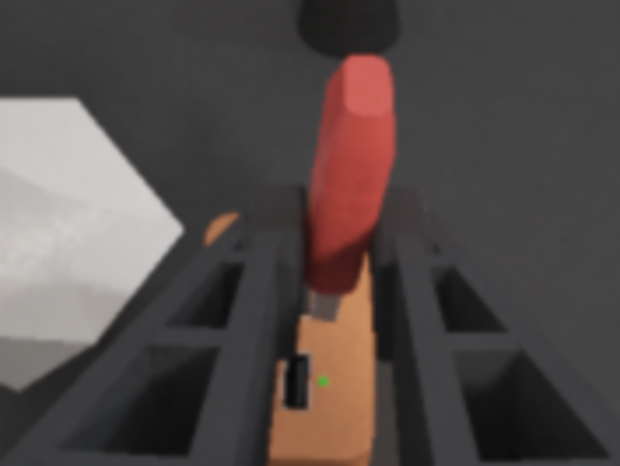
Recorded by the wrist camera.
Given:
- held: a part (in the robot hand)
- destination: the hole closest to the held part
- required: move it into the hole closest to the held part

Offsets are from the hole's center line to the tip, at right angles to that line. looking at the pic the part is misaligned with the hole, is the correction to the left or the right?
to the left
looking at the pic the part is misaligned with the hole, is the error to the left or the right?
to the right
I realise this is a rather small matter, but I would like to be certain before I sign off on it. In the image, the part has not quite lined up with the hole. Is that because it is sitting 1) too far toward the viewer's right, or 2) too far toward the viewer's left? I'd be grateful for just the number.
1
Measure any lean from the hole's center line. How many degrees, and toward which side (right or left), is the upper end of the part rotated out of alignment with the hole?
5.8° to the right
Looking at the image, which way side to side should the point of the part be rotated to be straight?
Right
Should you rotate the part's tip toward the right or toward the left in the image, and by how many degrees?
Toward the right, 5.8°
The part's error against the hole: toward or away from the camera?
Away
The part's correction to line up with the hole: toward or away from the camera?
Toward
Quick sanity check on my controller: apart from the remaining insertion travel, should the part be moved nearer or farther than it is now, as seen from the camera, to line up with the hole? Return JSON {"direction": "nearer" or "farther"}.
{"direction": "nearer"}
